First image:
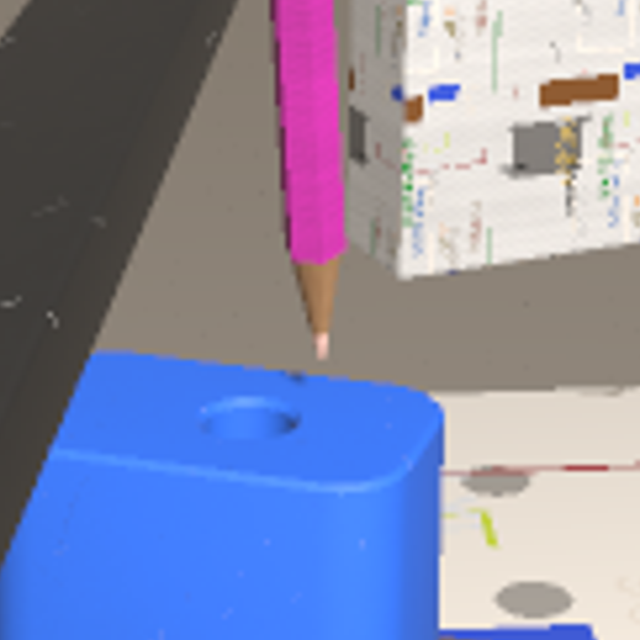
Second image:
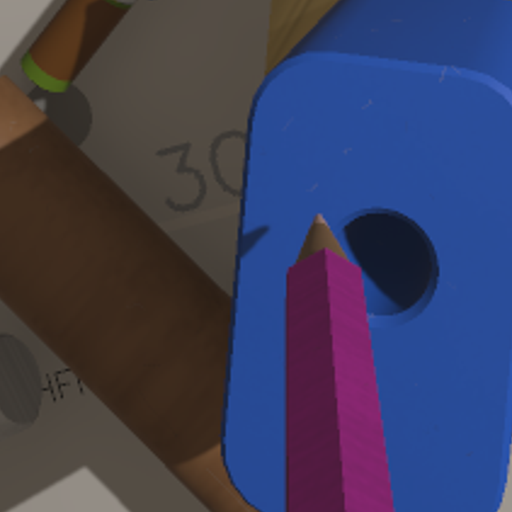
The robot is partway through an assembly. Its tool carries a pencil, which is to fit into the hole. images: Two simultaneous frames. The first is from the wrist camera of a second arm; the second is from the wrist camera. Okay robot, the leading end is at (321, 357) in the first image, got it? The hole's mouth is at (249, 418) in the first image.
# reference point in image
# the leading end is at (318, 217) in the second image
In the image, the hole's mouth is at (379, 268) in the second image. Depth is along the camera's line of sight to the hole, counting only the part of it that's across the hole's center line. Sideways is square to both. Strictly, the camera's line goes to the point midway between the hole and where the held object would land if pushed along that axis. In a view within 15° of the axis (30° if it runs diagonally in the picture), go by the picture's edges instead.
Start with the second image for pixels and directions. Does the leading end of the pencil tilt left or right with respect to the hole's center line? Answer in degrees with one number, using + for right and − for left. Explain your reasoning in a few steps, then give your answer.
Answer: Leading end at (318, 217)
30 mm back along its center line: (328, 365)
If it were straight, that would be at (236, 360)
The difference has a component of 84.8 px right
At about 12.22 px/mm, that's 84.8 / 12.22 = 6.9 mm
Its tail end leans asin(6.9 / 30) = 13° that way, so its leading end points left
Answer: -13
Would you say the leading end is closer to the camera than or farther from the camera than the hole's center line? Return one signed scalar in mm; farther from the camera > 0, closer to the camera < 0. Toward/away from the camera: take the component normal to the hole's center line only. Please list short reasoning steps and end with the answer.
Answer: The second image: leading end at (318, 217), hole at (379, 268)
The first image: leading end at (321, 357), hole at (249, 418)
Let g be the gap along the axis, d the offset away from the second image's camera, and s the offset to the right in the second image
s ≈ -8.3 mm
In the second image it looks -2.0 mm out along the axis: 0.43 g + 0.9 d + 0.06 s = -2.0
In the first image it looks 7.4 mm out along the axis: 0.92 g + 0.25 d - 0.3 s = 7.4
Solving: g = 6.7 mm, d = -4.8 mm
Answer: -4.8
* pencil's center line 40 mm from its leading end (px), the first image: (306, 82)
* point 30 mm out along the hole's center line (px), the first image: (253, 188)
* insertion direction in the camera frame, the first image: [-0.03, 0.99, 0.13]
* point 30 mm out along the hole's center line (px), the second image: (318, 416)
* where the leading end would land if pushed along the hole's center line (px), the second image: (331, 194)
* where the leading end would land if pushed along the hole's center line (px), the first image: (320, 406)
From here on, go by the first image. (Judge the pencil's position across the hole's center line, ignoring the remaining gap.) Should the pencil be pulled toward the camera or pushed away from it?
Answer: pulled
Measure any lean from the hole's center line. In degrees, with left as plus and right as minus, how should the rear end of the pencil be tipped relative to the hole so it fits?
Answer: -4°
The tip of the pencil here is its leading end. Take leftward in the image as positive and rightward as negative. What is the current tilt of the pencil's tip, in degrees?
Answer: -4°
